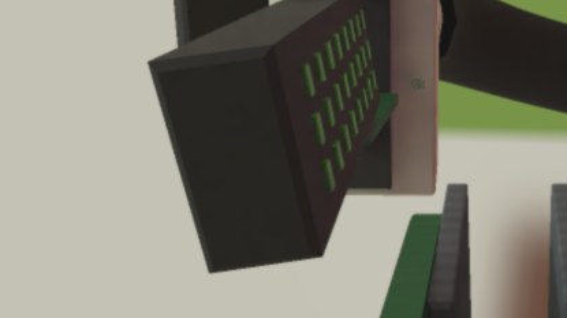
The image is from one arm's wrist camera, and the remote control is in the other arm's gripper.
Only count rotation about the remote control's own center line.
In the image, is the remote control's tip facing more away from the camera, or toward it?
Toward

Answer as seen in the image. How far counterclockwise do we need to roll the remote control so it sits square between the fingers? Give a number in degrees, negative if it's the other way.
-9.4
